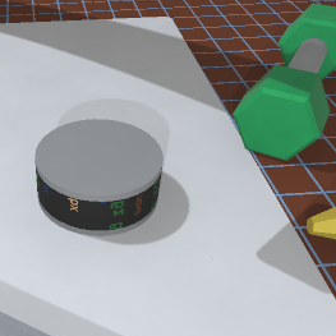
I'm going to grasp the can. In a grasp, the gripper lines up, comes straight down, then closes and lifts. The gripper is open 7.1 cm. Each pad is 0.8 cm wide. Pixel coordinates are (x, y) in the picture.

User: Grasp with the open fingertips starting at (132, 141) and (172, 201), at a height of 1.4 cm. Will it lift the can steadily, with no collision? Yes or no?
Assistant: No
